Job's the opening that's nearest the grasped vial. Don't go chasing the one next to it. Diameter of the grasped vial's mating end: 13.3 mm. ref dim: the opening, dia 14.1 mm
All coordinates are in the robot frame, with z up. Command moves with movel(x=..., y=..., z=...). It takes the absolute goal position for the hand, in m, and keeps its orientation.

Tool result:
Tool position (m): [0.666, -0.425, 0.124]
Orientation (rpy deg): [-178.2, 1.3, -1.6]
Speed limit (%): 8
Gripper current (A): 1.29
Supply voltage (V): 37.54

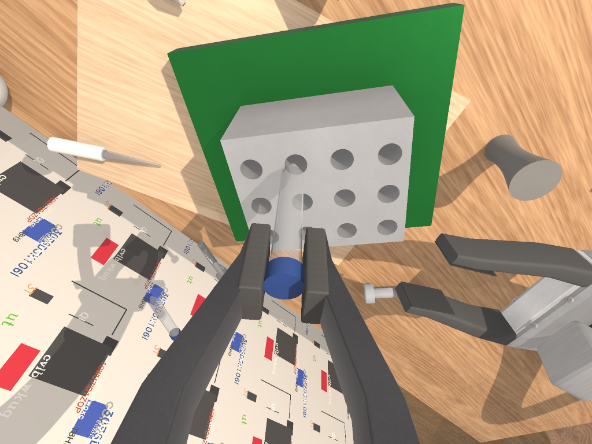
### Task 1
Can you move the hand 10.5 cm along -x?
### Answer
movel(x=0.561, y=-0.425, z=0.124)
